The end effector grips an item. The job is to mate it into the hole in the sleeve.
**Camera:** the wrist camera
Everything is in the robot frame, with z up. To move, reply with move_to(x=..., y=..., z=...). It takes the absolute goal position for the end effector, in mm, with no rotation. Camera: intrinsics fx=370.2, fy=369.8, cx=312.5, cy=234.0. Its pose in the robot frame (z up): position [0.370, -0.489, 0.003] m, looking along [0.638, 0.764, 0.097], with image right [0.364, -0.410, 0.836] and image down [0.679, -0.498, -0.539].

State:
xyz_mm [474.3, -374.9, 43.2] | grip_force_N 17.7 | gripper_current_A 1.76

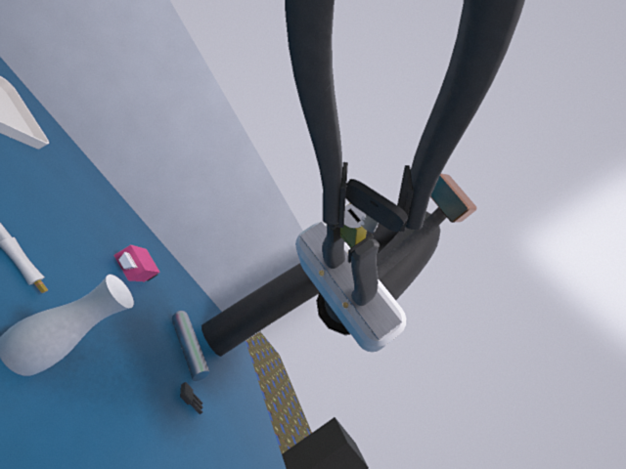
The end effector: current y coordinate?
-374.9
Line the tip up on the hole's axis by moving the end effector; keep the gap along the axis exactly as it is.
move_to(x=468.8, y=-365.1, z=43.4)
